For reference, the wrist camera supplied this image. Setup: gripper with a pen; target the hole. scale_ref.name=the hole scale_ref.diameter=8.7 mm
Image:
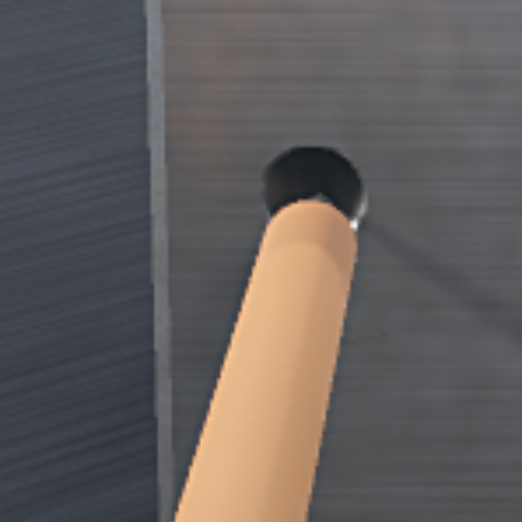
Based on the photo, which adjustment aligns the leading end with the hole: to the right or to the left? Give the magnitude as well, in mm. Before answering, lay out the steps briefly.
Leading end at (322, 196), hole at (313, 195)
Gap along the axis ≈ 0.2 mm
Pushed straight in, it lands at (322, 195)
Its miss has a component of 9.6 px to the right
Scale that way ≈ 11.34 px/mm
Offset = 9.6 / 11.34 = 0.8 mm
Answer: left, 0.8 mm
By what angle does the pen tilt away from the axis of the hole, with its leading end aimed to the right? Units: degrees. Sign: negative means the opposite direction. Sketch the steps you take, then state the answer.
Leading end at (322, 196)
50 mm back along its center line: (271, 398)
If it were straight, that would be at (300, 446)
The difference has a component of 33.0 px to the left
At about 14.53 px/mm, that's 33.0 / 14.53 = 2.3 mm
Its back end leans asin(2.3 / 50) = 3° that way, so its leading end points to the right
Answer: 3
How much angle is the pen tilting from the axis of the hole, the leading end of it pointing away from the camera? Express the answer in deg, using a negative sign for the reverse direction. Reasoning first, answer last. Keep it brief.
If it were straight, the pen would be seen about 20° from end-on
It's seen about 17° from end-on
Its back end leans 20 - 17 = 3° nearer to the camera, so its leading end points further from the camera
Answer: 3
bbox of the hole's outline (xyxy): [264, 148, 362, 241]
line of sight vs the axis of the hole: 20°
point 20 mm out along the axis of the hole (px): (304, 281)
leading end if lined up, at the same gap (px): (313, 196)
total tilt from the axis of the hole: 5°
